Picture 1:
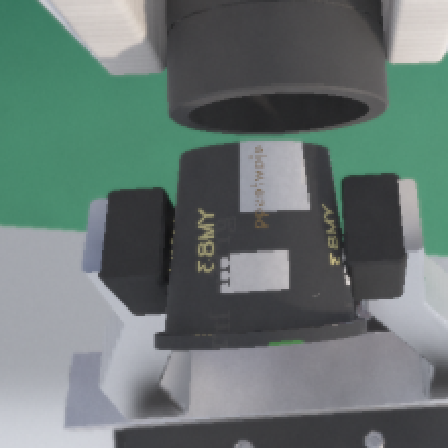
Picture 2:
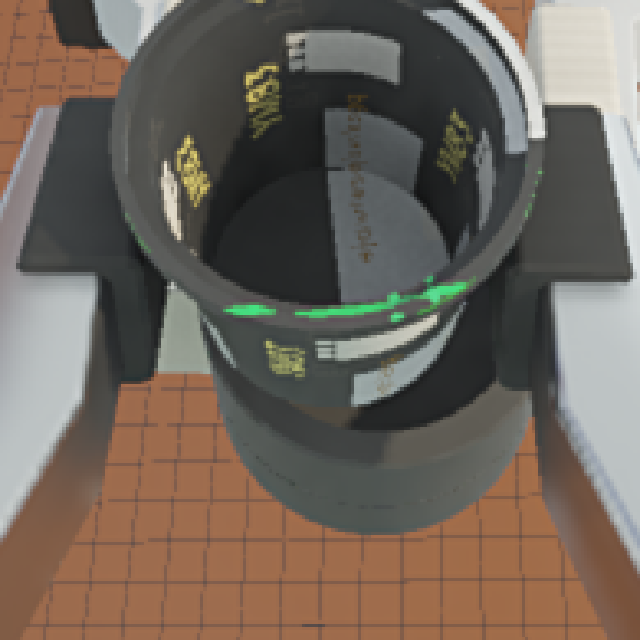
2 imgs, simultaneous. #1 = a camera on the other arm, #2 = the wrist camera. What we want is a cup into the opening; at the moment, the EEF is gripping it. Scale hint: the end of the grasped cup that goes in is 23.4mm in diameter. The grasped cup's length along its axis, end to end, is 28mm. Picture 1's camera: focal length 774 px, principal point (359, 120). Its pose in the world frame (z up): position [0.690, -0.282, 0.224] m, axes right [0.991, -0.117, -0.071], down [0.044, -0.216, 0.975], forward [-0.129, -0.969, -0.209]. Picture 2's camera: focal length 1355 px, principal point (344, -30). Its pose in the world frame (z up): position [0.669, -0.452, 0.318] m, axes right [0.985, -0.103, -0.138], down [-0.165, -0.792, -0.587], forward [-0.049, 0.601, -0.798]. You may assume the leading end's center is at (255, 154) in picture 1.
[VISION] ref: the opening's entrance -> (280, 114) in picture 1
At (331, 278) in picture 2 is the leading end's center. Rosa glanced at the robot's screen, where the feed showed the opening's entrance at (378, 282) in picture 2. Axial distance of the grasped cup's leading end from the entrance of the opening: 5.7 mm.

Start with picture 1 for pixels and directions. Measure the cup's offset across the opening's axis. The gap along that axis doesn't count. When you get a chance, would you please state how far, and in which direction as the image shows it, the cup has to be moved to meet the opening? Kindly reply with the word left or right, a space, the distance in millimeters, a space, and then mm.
right 4.1 mm
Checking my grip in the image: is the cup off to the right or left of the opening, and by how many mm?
Left, 4.1 mm
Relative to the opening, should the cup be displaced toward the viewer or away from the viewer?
Toward the viewer
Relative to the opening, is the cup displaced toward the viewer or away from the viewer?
Away from the viewer
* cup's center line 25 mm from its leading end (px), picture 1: (261, 316)
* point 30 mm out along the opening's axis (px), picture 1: (288, 309)
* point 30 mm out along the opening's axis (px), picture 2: (385, 125)
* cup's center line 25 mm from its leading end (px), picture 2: (327, 144)
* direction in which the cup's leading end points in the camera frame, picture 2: [0.00, 0.59, 0.81]
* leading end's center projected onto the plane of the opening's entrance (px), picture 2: (332, 302)
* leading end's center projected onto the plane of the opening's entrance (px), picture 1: (254, 119)
